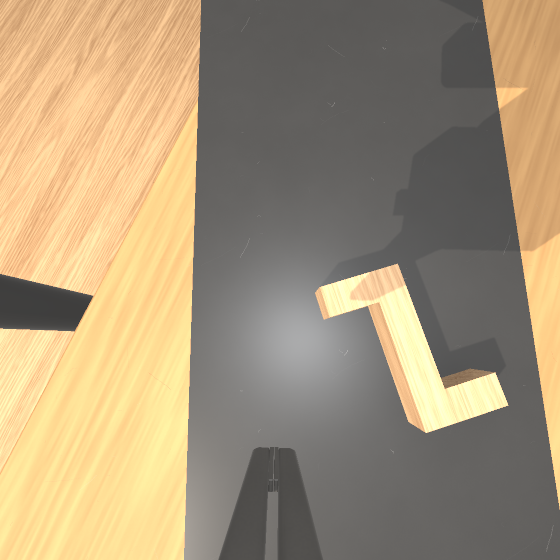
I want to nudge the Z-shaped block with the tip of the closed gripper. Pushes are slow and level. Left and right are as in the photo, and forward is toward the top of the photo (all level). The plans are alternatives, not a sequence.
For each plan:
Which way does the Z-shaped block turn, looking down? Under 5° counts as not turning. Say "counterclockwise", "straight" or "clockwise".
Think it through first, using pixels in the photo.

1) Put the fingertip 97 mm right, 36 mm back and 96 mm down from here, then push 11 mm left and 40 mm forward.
Center of mass: (403, 344)
Path: (433, 460) to (409, 392)
Looking along the push, its line passes 3 mm left of the center of mass.
That leaves almost no lever to turn it.
Answer: straight

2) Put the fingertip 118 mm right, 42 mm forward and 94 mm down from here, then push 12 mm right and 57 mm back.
Center of mass: (403, 344)
Path: (456, 332) to (485, 426)
Looking along the push, its line passes 38 mm left of the center of mass.
Pushing on the left turns it clockwise.
Answer: clockwise

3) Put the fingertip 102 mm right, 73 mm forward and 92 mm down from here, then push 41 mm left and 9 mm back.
Center of mass: (403, 344)
Path: (430, 285) to (368, 299)
Looking along the push, its line passes 32 mm right of the center of mass.
Pushing on the right turns it counterclockwise.
Answer: counterclockwise

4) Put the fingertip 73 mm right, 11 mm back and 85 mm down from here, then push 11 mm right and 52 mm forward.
Center of mass: (403, 344)
Path: (397, 422) to (409, 333)
Looking along the push, its line passes 2 mm right of the center of mass.
The fingertip meets that side 62° from head-on, so it slides along it, and the force ends up right of the center of mass.
That turns it counterclockwise.
Answer: counterclockwise

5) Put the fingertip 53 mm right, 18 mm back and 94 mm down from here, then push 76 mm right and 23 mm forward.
Center of mass: (403, 344)
Path: (361, 431) to (479, 391)
Looking along the push, its line passes 42 mm right of the center of mass.
Pushing on the right turns it counterclockwise.
Answer: counterclockwise

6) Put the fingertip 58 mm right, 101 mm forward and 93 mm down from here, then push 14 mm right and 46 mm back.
Center of mass: (403, 344)
Path: (362, 244) to (386, 312)
Looking along the push, its line passes 2 mm right of the center of mass.
That leaves almost no lever to turn it.
Answer: straight
